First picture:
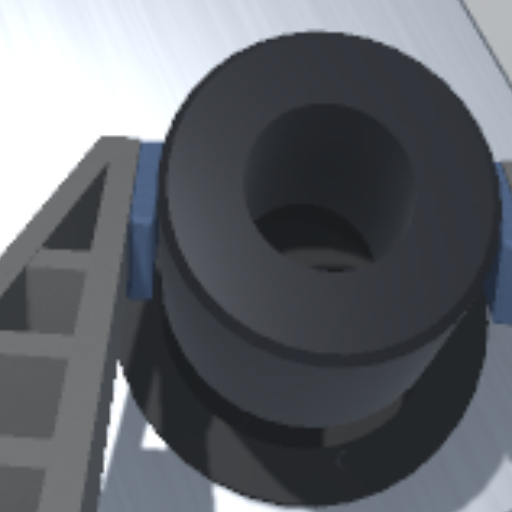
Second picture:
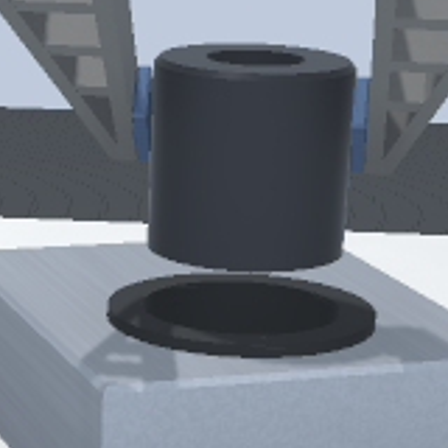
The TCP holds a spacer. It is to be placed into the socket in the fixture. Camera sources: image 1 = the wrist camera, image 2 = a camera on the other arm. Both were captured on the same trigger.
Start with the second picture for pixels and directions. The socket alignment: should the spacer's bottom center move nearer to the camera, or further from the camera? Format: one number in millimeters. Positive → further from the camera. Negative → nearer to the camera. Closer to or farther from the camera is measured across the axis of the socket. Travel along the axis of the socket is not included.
0
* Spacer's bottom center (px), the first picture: (304, 273)
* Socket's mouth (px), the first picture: (298, 297)
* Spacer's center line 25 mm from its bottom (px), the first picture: (324, 200)
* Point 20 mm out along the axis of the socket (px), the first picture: (312, 246)
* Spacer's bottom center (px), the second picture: (244, 247)
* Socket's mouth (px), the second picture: (241, 306)
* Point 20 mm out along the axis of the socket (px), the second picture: (248, 182)
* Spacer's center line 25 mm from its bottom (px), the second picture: (254, 87)
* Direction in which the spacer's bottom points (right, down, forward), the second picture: [-0.03, 0.91, 0.40]
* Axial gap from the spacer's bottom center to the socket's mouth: 10 mm
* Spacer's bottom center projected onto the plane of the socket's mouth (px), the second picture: (241, 306)
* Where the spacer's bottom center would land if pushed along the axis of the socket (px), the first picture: (298, 296)
